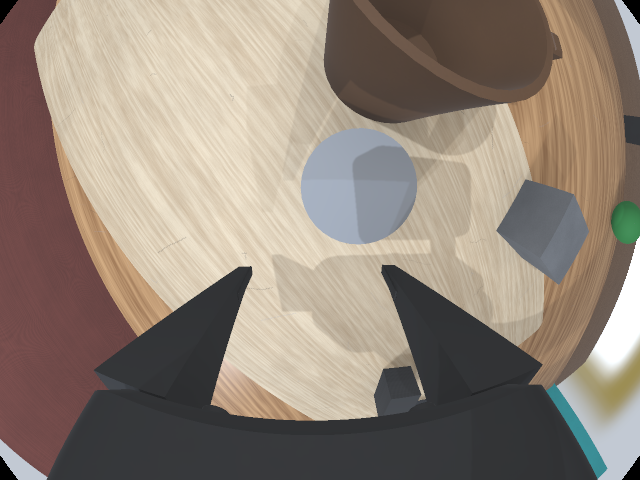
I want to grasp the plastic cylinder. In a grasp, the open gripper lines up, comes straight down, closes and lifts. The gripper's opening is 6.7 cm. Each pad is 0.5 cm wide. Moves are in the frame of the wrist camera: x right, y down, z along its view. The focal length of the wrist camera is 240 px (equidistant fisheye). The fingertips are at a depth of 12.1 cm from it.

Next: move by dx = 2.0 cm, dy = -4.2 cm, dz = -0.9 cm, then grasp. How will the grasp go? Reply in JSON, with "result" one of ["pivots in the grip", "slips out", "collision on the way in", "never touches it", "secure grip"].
{"result": "never touches it"}
